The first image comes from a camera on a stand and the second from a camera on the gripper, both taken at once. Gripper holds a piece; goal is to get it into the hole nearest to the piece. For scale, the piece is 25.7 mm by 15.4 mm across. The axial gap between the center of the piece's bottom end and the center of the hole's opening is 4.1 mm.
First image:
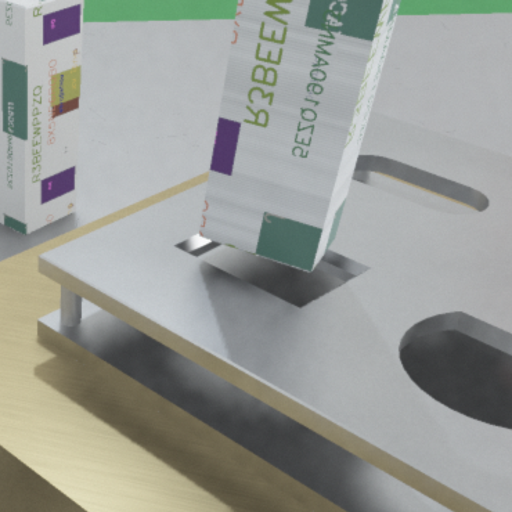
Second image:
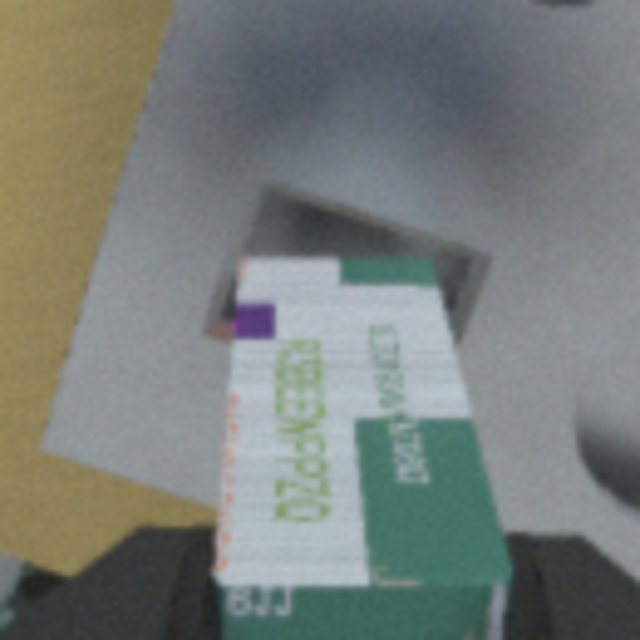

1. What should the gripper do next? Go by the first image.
Tilt the piece's rear end 2.5° to the left and 3.4° away from the viewer, pivoting on its leading end. Roll it 18.0° clockwise, as seen from its rear end. Then push it straight in.
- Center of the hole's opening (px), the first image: (270,256)
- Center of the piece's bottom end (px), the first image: (266,239)
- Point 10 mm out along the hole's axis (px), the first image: (277,216)
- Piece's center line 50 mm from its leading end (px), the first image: (317,10)
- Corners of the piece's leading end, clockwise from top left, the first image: (226,210), (329,241), (308,272), (202,238)
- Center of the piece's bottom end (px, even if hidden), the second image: (334,309)
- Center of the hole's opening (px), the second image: (345,295)
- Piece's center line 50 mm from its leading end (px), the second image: (349,485)
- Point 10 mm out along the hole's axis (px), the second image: (344,319)
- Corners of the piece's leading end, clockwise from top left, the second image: (246,261), (424,262), (420,356), (246,355)
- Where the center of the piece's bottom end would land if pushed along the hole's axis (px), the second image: (335,299)
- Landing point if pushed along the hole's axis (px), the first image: (263,256)

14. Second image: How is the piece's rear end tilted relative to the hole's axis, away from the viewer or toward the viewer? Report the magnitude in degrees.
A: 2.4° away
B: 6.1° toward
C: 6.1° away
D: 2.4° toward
A

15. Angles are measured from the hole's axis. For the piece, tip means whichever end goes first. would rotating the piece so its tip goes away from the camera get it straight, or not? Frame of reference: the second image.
yes
